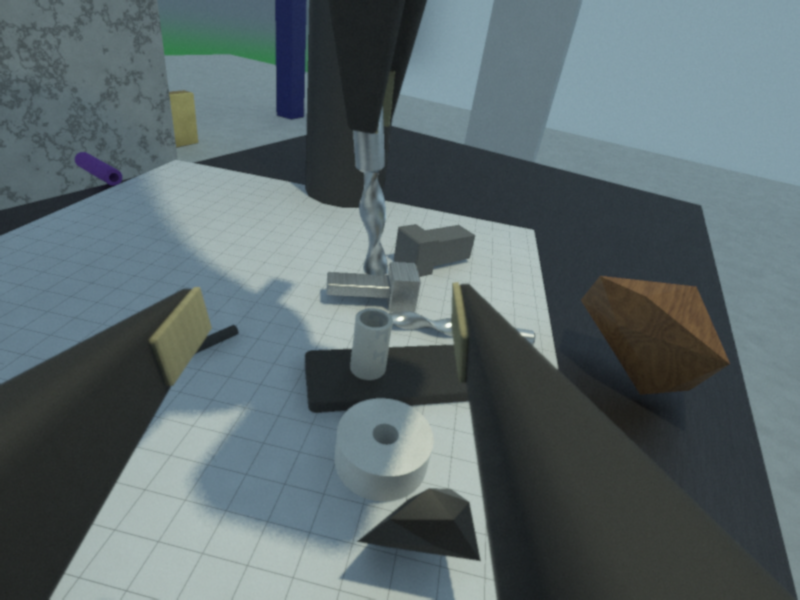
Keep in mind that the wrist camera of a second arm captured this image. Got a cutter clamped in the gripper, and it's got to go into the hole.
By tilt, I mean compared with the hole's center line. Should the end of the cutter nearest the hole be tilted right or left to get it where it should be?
left
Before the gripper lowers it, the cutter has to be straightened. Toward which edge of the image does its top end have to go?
Right
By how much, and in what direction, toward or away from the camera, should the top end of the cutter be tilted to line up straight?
4.3° away from the camera
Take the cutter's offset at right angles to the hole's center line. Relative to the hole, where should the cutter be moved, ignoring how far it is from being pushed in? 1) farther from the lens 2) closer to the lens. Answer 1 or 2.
2
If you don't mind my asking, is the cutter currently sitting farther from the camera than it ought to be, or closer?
farther
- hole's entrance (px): (374, 318)
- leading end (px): (375, 272)
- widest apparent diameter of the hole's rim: 29 px
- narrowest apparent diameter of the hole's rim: 17 px
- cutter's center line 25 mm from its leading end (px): (373, 224)
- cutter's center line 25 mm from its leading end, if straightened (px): (381, 223)
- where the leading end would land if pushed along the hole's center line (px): (370, 312)
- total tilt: 9.3°
